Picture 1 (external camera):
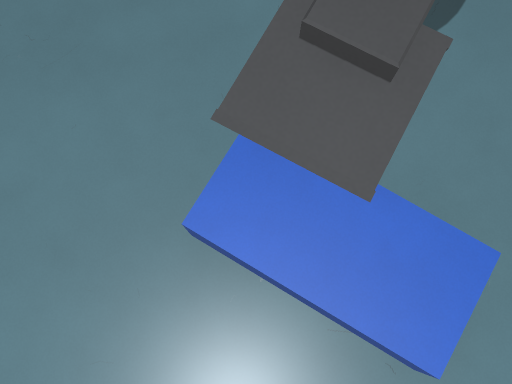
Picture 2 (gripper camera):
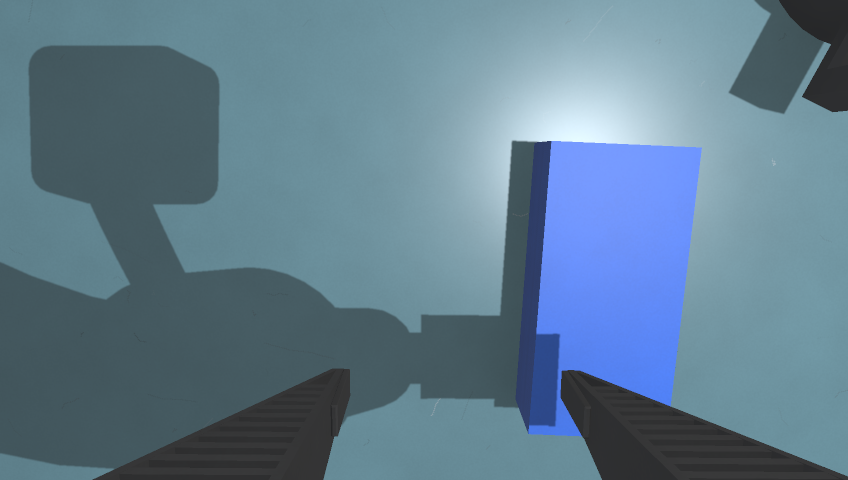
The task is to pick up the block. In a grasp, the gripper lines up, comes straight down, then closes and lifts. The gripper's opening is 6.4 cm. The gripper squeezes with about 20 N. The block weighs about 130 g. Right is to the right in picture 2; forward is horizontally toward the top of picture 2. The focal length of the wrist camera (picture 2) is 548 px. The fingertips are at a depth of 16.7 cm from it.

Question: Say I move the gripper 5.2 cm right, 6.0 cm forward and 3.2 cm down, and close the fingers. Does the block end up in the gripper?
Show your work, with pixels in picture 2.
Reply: Open fingertips: [509, 179] and [695, 180]
Their height above the table: 1.9 cm
Way in: clear.
The fingers overlap it by 0.8 cm from their tips.
Width at the pads: 4.8 cm
Once gripped, the pads press on it head-on.
Weight: about 130 g
Center of mass: [598, 286], 3.9 cm horizontally from the middle of where it's gripped
The pads can hold that.
Answer: Yes

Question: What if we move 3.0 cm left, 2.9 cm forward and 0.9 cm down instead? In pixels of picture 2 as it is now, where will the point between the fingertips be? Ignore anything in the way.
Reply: [360, 282]
